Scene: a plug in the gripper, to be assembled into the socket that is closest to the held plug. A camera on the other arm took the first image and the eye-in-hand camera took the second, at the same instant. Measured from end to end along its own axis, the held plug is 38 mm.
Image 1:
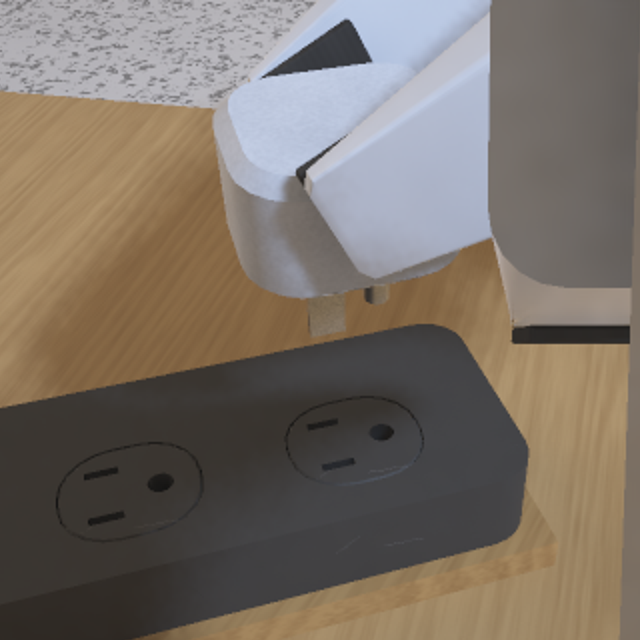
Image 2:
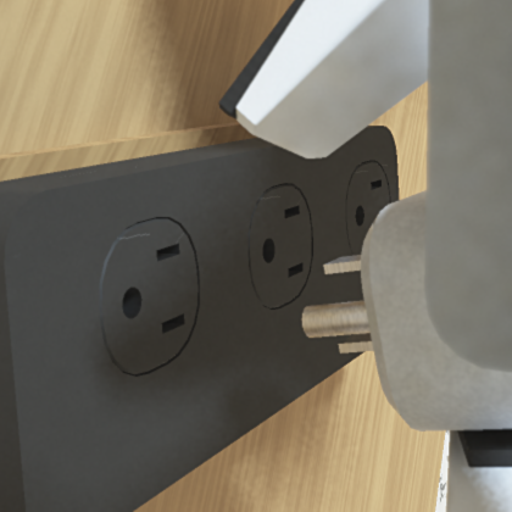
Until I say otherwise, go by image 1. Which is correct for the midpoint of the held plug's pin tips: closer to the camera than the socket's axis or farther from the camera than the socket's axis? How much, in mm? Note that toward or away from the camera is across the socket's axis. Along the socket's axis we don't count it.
farther, 1 mm

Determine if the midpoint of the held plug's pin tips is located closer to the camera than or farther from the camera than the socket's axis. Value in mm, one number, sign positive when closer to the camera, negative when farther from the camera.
-1

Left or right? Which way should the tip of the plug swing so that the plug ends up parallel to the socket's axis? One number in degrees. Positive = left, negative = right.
-2

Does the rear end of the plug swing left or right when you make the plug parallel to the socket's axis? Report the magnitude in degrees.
left, 2 degrees

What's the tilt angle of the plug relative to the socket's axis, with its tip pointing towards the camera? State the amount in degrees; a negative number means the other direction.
-8

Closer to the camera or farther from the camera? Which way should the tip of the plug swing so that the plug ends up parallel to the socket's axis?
closer
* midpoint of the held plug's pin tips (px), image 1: x=345, y=303
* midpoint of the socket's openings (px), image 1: x=354, y=438
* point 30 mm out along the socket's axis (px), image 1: x=346, y=318
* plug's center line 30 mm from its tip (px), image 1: x=341, y=159
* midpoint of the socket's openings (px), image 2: x=153, y=294
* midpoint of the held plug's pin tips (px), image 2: x=324, y=312
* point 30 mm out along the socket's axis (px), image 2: x=310, y=304
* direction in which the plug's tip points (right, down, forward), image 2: [-0.88, 0.15, 0.45]
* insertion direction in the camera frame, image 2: [-0.90, 0.01, 0.44]
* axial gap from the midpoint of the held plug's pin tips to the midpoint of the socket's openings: 33 mm
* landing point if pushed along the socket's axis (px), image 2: x=153, y=301
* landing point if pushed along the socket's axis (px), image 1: x=354, y=434
